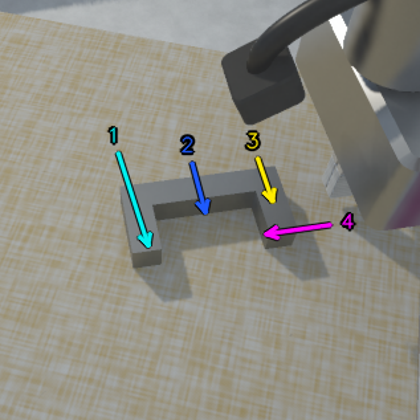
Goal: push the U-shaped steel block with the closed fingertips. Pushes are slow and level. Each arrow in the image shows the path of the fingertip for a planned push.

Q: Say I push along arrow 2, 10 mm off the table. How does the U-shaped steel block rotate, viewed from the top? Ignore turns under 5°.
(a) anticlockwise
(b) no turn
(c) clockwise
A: b
